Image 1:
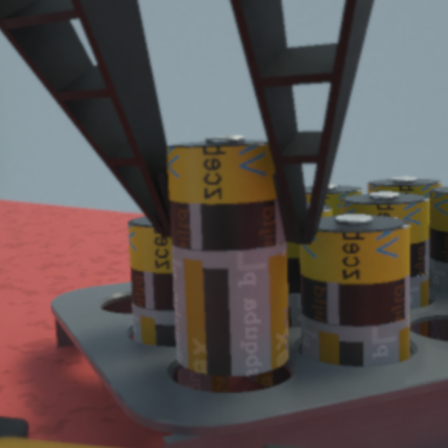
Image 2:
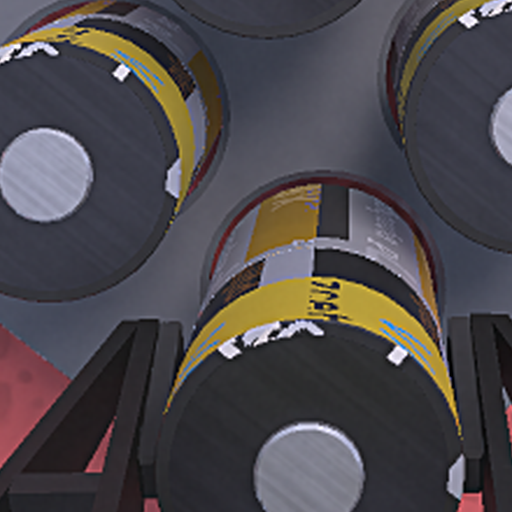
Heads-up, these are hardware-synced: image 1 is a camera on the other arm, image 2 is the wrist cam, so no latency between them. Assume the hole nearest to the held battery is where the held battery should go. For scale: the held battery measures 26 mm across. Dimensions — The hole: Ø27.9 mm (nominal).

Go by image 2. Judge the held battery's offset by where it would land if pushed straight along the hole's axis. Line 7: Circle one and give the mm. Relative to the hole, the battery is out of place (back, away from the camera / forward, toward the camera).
Forward, toward the camera, 0.9 mm
